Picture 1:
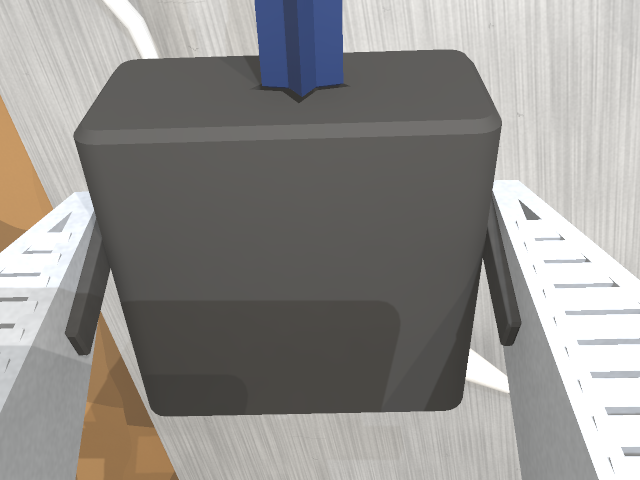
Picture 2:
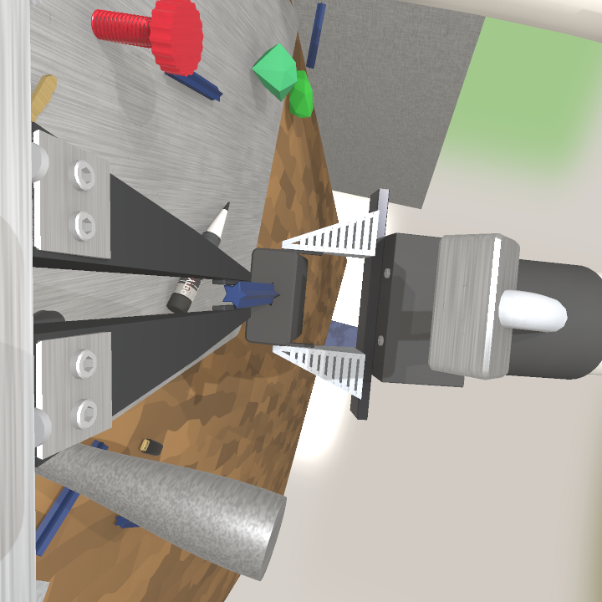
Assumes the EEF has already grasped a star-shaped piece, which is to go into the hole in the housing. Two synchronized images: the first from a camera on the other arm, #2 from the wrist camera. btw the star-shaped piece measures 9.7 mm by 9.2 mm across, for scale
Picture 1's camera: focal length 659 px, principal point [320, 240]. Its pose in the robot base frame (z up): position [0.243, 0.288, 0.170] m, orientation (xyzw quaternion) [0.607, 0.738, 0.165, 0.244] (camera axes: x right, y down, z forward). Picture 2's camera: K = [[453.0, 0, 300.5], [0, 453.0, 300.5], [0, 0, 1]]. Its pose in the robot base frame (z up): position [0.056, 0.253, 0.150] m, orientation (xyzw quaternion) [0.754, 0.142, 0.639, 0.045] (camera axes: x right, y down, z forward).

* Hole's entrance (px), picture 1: [300, 81]
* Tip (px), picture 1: [303, 81]
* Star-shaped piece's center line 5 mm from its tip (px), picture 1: [300, 41]
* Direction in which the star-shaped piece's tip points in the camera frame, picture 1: [0.03, 0.81, 0.59]
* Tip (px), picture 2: [269, 293]
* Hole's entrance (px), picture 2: [268, 294]
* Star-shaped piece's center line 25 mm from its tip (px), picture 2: [258, 293]
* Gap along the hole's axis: 0.2 mm
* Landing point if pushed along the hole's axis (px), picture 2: [269, 293]
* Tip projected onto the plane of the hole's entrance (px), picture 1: [303, 82]
